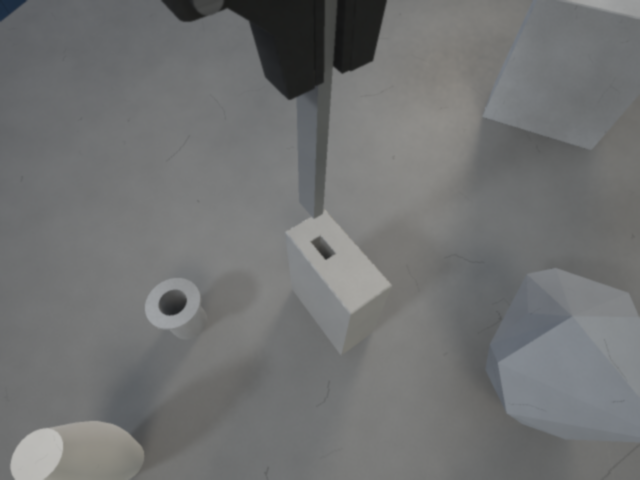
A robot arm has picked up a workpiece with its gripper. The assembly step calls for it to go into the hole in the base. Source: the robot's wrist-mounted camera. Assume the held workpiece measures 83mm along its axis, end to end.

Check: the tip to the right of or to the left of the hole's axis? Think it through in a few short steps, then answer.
Tip at (310, 208), hole at (323, 247)
Gap along the axis ≈ 16.8 mm
Pushed straight in, it lands at (311, 234)
Its miss has a component of 11.8 px to the left
Scale that way ≈ 2.67 px/mm
Offset = 11.8 / 2.67 = 4.4 mm
Answer: Left
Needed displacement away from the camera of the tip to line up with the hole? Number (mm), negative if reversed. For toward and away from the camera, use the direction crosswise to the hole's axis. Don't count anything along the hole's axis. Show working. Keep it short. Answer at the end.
Tip at (310, 208), hole at (323, 247)
Gap along the axis ≈ 16.8 mm
Pushed straight in, it lands at (311, 234)
Its miss has a component of 12.4 px further from the camera
Scale that way ≈ 2.29 px/mm
Offset = 12.4 / 2.29 = 5.4 mm
Answer: -5.4
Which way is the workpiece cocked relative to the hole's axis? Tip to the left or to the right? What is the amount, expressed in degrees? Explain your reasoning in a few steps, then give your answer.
Tip at (310, 208)
30 mm back along its center line: (312, 143)
If it were straight, that would be at (309, 144)
The difference has a component of 2.2 px to the right
At about 3.65 px/mm, that's 2.2 / 3.65 = 0.6 mm
Its tail end leans asin(0.6 / 30) = 1° that way, so its tip points to the left
Answer: Left, 1 deg
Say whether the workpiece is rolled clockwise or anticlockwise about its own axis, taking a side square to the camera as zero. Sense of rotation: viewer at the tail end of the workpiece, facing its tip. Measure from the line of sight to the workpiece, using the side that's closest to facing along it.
Anticlockwise
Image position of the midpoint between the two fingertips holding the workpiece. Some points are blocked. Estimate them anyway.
(320, 68)
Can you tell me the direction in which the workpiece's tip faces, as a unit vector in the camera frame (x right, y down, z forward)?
[-0.03, 0.53, 0.85]
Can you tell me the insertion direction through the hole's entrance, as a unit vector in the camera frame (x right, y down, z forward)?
[-0.01, 0.52, 0.86]
